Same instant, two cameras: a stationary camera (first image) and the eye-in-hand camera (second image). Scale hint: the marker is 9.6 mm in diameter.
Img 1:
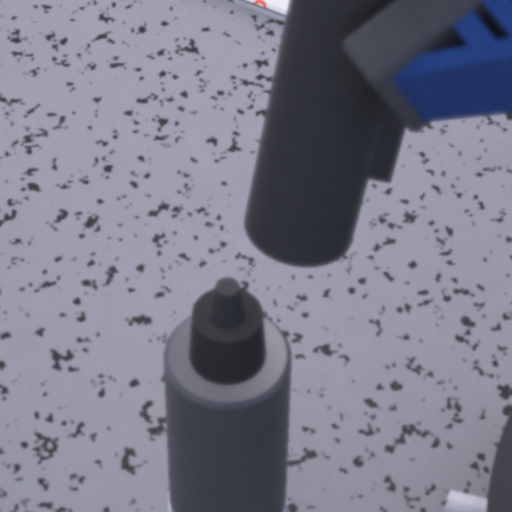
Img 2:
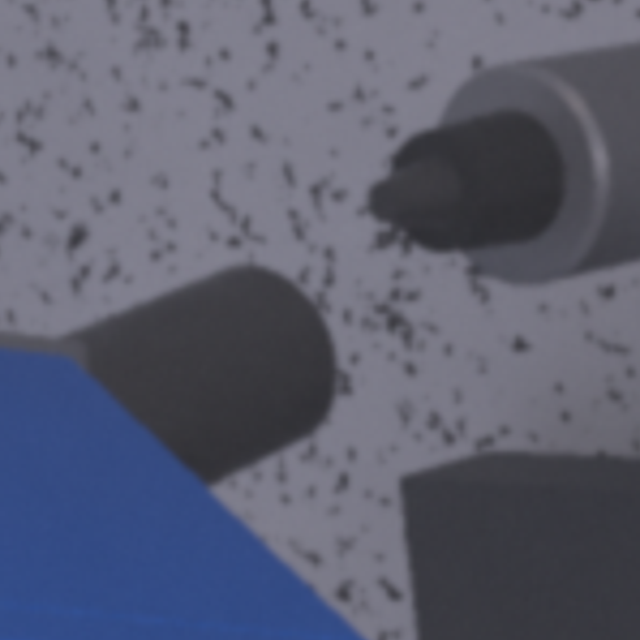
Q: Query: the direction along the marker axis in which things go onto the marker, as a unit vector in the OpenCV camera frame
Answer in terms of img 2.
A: [0.82, -0.20, 0.53]
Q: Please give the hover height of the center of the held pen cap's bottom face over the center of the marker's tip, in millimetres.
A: 12.6 mm
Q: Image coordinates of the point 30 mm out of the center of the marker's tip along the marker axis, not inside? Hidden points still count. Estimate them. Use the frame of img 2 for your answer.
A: (39, 271)
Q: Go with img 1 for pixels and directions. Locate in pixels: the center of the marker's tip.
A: (227, 286)
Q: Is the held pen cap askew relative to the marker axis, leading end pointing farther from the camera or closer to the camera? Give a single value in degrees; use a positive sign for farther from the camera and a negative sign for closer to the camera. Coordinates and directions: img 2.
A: 6
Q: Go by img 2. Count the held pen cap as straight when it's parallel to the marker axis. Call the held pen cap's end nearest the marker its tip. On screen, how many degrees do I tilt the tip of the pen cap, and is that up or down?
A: 7°, down
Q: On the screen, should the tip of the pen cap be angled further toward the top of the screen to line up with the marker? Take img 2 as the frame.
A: No
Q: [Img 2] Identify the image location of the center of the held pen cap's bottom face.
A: (263, 354)
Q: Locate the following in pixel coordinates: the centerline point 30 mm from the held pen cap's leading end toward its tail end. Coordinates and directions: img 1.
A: (347, 19)
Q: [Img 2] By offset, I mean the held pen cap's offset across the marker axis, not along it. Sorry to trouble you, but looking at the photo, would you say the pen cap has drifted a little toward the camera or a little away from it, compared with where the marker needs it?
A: away
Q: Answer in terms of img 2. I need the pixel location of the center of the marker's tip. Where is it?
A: (382, 202)
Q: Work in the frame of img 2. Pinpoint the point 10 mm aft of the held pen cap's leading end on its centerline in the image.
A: (164, 399)
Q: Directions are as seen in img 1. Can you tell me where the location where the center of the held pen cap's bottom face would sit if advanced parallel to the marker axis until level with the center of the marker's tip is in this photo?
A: (294, 300)
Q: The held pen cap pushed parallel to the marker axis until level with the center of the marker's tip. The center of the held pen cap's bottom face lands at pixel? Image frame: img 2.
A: (397, 322)
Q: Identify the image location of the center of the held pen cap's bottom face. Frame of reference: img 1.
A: (298, 229)
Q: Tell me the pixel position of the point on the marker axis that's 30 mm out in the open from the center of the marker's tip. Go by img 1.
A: (227, 106)
